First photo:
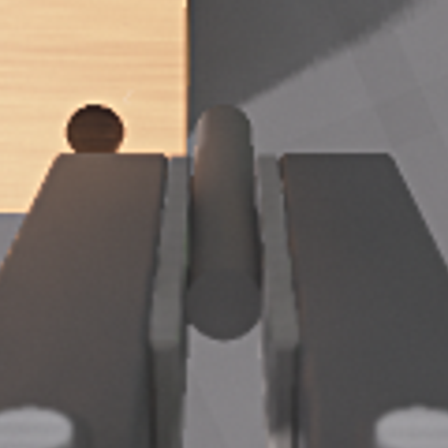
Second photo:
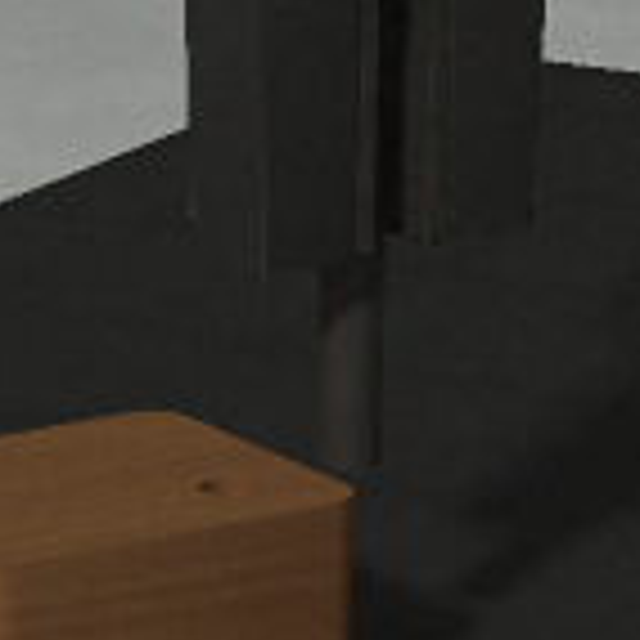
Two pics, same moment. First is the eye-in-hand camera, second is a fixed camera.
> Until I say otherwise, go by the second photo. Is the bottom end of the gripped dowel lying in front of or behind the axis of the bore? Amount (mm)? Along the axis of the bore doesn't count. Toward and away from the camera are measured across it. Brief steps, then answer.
The second photo: tip at [348, 461], bore at [232, 487]
The first photo: tip at [224, 131], bore at [95, 132]
Let g be the gap along the axis, d the offset away from the second photo's camera, and s the offset to the right in the second photo
s ≈ 10.0 mm
In the second photo it looks 2.4 mm out along the axis: 0.95 g + 0.3 d = 2.4
In the first photo it looks -3.4 mm out along the axis: 0.3 g - 0.89 d + 0.33 s = -3.4
Solving: g = 0.1 mm, d = 7.6 mm
Answer: behind, 7.6 mm
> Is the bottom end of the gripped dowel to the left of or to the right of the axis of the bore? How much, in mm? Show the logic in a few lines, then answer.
Tip at [348, 461], bore at [232, 487]
Gap along the axis ≈ 0.1 mm
Pushed straight in, it lands at [348, 462]
Its miss has a component of 116.3 px to the right
Scale that way ≈ 11.66 px/mm
Offset = 116.3 / 11.66 = 10.0 mm
Answer: right, 10.0 mm
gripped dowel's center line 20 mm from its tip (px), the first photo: [224, 201]
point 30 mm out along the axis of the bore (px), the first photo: [63, 245]
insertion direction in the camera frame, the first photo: [0.00, -0.18, 0.98]
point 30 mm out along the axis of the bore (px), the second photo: [236, 152]
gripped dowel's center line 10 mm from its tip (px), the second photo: [351, 352]
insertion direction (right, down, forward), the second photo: [0.03, 0.95, 0.31]
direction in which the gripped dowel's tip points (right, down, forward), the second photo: [0.03, 0.95, 0.31]
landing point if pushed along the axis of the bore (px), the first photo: [224, 131]
